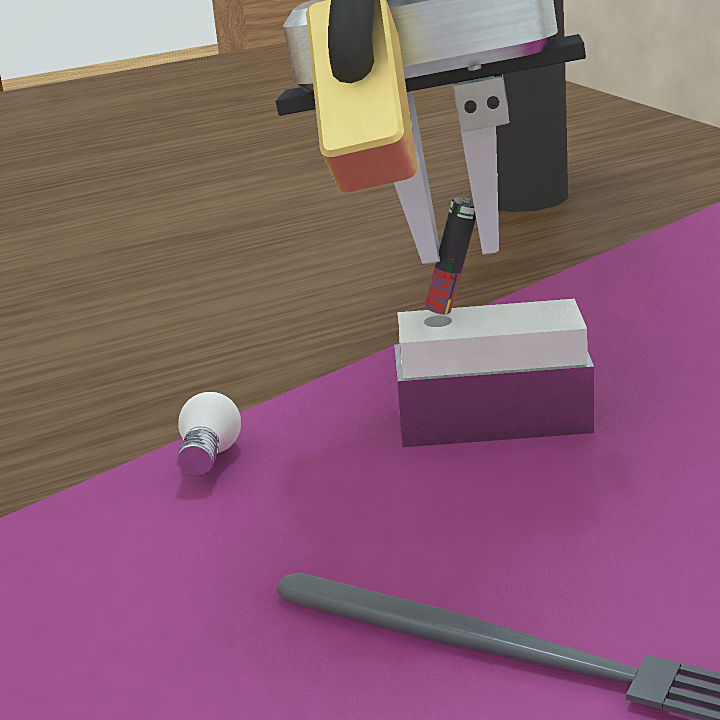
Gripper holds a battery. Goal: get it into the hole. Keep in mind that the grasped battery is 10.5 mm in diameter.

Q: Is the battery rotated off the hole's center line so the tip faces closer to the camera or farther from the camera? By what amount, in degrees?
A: closer, 2°
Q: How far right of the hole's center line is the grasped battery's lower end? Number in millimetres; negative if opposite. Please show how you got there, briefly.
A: Tip at (437, 309), hole at (437, 321)
Gap along the axis ≈ 3.8 mm
Pushed straight in, it lands at (438, 318)
Its miss has a component of 0.4 px right
Scale that way ≈ 2.59 px/mm
Offset = 0.4 / 2.59 = 0.2 mm
=> 0.2
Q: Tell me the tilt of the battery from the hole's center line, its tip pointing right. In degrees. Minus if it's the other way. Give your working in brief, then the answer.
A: Tip at (437, 309)
30 mm back along its center line: (456, 237)
If it were straight, that would be at (433, 236)
The difference has a component of 23.2 px right
At about 2.66 px/mm, that's 23.2 / 2.66 = 8.7 mm
Its tail end leans asin(8.7 / 30) = 17° that way, so its tip points left
=> -17
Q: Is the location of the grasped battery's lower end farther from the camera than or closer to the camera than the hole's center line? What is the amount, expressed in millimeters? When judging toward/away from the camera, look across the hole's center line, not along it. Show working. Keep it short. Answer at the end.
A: Tip at (437, 309), hole at (437, 321)
Gap along the axis ≈ 3.8 mm
Pushed straight in, it lands at (438, 318)
Its miss has a component of 3.0 px farther from the camera
Scale that way ≈ 1.04 px/mm
Offset = 3.0 / 1.04 = 2.9 mm
=> farther, 2.9 mm
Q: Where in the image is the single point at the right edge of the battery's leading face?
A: (450, 312)
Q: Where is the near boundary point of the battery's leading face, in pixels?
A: (437, 314)
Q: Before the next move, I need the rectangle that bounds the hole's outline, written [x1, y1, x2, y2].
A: [423, 315, 451, 327]
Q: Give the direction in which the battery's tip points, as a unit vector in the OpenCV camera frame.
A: [-0.22, 0.89, 0.39]
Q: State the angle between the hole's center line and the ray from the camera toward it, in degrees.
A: 66°
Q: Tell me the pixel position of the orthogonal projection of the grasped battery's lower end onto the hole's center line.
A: (437, 312)
